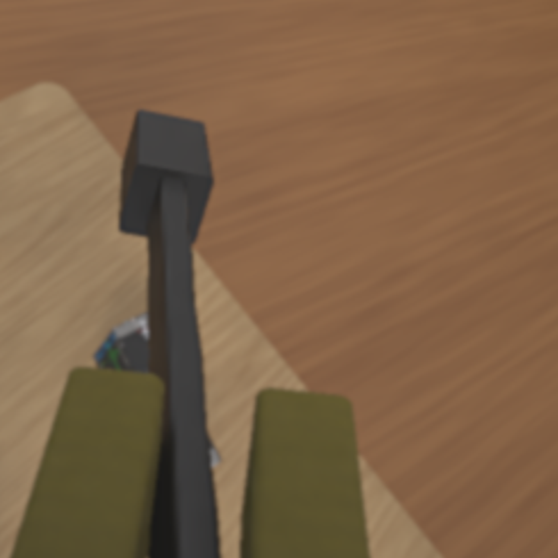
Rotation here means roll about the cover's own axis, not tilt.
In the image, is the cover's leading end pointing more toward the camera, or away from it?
Away
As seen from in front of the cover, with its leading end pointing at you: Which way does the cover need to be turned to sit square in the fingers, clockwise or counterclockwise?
Clockwise
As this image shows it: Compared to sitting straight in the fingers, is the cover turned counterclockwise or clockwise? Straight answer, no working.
Clockwise
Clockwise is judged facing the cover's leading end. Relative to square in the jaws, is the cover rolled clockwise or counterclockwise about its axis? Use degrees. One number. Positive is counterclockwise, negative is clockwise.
+11.0
